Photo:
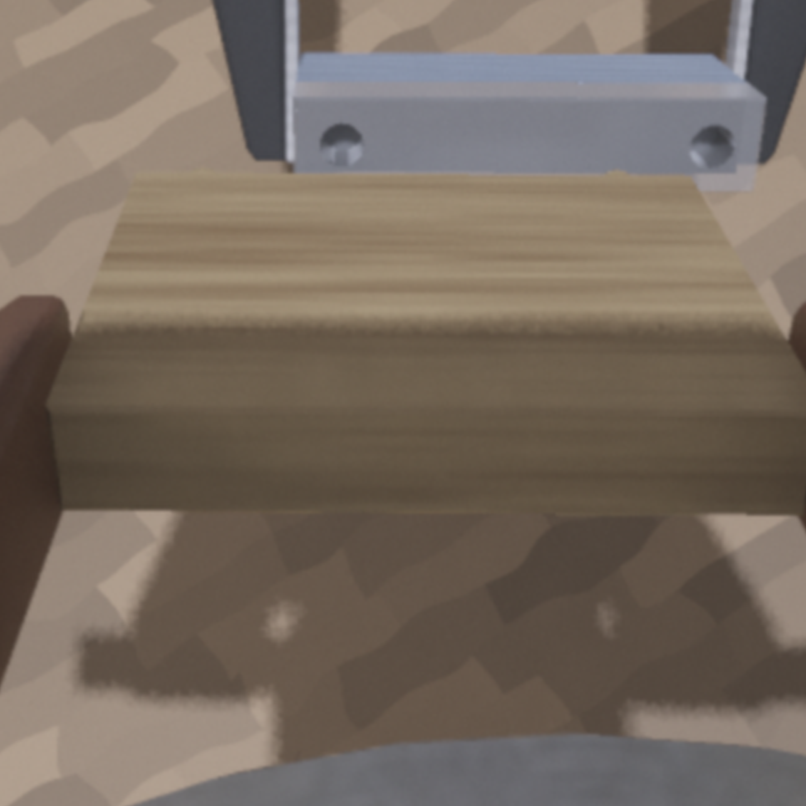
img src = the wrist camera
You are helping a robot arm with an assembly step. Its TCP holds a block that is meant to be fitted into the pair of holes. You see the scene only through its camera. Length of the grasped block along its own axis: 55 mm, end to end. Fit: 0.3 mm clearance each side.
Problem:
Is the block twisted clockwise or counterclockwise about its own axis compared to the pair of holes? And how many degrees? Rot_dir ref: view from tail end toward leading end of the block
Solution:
0 degrees
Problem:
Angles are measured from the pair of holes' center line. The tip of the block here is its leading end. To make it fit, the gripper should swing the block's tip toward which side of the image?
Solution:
Left
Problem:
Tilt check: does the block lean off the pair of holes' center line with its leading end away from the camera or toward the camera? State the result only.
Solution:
toward
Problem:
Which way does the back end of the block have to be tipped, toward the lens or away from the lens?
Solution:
Toward the lens
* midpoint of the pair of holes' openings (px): (527, 146)
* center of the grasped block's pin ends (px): (409, 187)
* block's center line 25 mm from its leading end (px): (418, 287)
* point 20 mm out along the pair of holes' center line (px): (549, 193)
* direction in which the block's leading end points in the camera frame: [0.01, -0.50, 0.86]
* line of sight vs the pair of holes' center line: 17 degrees
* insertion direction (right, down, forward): [0.00, -0.41, 0.91]
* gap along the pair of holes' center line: 16.7 mm
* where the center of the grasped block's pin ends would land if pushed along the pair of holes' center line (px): (403, 148)
